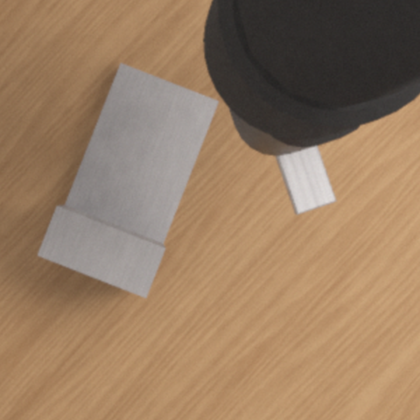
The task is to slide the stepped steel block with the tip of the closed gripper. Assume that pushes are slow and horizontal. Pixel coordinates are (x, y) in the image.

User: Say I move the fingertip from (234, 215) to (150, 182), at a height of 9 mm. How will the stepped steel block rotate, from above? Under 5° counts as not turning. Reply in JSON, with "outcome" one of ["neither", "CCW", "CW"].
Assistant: {"outcome": "CCW"}
